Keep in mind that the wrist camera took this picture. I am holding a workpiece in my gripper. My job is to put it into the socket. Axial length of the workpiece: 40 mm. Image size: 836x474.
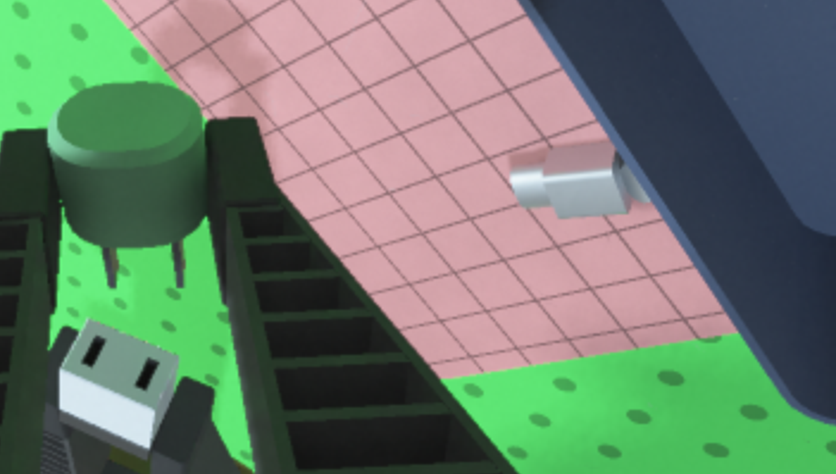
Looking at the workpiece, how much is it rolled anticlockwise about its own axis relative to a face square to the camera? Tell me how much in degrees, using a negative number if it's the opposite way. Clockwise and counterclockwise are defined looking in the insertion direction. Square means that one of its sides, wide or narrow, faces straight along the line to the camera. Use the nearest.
-10

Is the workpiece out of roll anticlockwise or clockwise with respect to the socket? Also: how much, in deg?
20° anticlockwise

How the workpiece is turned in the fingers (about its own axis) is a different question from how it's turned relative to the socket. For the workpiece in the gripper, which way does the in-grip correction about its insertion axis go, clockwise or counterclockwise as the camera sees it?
counterclockwise

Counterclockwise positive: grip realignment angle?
+6°

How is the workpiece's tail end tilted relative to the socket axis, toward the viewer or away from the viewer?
Away

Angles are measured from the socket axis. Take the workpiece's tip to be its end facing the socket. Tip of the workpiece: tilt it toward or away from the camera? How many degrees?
Away, 7°

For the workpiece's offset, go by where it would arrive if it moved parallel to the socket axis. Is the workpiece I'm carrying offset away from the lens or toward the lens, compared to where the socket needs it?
It's offset toward the lens.

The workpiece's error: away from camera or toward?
Toward the camera.

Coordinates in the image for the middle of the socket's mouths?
(120, 362)

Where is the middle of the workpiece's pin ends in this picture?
(147, 277)

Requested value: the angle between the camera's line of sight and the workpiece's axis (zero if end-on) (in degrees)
41

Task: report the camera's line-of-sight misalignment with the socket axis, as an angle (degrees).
28

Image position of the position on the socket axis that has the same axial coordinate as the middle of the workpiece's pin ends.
(128, 269)

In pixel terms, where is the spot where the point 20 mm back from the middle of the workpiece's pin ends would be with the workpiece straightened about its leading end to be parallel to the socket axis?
(154, 213)

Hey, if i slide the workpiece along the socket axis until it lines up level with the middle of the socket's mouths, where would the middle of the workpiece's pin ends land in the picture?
(136, 369)
